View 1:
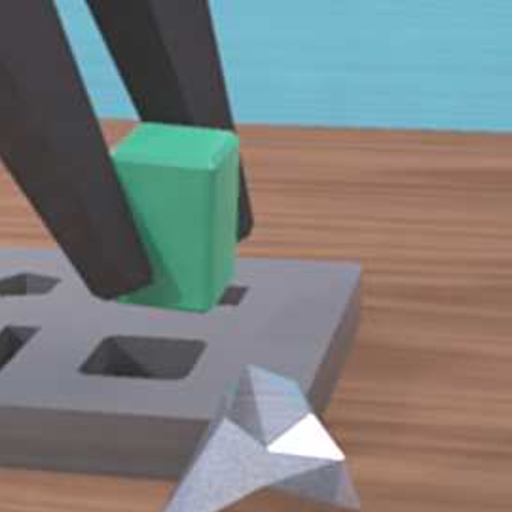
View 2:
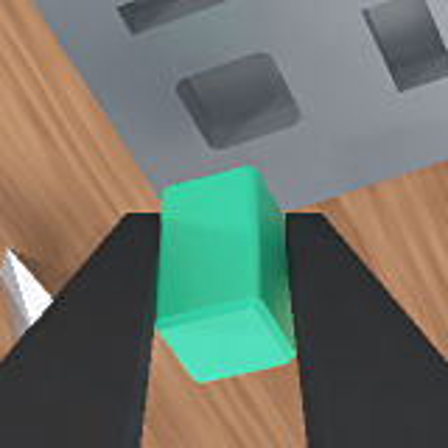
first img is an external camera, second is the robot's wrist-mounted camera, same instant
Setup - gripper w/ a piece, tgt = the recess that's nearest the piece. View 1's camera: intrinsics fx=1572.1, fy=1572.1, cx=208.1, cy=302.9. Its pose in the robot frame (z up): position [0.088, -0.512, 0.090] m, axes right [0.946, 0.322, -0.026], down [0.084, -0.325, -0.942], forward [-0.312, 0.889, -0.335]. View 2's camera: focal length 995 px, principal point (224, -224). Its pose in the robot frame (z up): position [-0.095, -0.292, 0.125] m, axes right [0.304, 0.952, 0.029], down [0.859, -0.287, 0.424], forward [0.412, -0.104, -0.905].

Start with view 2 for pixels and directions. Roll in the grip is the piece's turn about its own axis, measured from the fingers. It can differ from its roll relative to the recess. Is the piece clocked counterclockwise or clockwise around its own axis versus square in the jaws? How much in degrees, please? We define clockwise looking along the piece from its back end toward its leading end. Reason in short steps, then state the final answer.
Across its leading end, its midline runs from (184, 213) to (266, 192)
Square in the fingers, that would run from (181, 202) to (269, 202)
So it's rolled about 22° counterclockwise
Final answer: Counterclockwise, 22°
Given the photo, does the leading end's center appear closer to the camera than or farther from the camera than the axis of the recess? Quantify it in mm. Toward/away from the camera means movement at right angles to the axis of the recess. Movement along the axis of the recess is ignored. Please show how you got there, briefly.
View 2: leading end at (225, 202), recess at (239, 102)
View 1: leading end at (172, 290), recess at (144, 356)
Let g be the gap along the axis, d the offset away from view 2's camera, and s the offset to the right in view 2
s ≈ -2.8 mm
In view 2 it looks 13.7 mm out along the axis: 0.69 g + 0.73 d + 0.01 s = 13.7
In view 1 it looks 8.8 mm out along the axis: 0.93 g - 0.22 d + 0.29 s = 8.8
Solving: g = 12.1 mm, d = 7.4 mm
Final answer: Farther, 7.4 mm
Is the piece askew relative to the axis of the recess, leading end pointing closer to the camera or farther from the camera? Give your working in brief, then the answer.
If it were straight, the piece would be seen about 48° from end-on
It's seen about 53° from end-on
Its back end leans 53 - 48 = 5° farther from the camera, so its leading end points closer to the camera
Final answer: Closer
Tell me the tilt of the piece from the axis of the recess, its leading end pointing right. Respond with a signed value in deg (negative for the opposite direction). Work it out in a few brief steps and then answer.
Leading end at (225, 202)
20 mm back along its center line: (225, 339)
If it were straight, that would be at (229, 331)
The difference has a component of 5.0 px left
At about 7.88 px/mm, that's 5.0 / 7.88 = 0.6 mm
Its back end leans asin(0.6 / 20) = 2° that way, so its leading end points right
Final answer: 2
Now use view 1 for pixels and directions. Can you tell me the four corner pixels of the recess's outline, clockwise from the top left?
(106, 334), (210, 340), (184, 381), (73, 374)
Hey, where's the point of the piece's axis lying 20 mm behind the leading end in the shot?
(174, 147)
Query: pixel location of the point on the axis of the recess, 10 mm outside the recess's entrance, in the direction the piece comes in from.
(141, 289)
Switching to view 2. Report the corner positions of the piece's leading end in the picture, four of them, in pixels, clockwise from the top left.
(167, 186), (250, 164), (281, 218), (201, 239)
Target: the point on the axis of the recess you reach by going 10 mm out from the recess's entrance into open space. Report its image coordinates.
(242, 152)
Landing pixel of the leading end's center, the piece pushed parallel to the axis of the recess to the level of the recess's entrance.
(222, 139)
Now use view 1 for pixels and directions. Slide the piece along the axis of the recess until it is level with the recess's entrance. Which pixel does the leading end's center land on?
(175, 373)
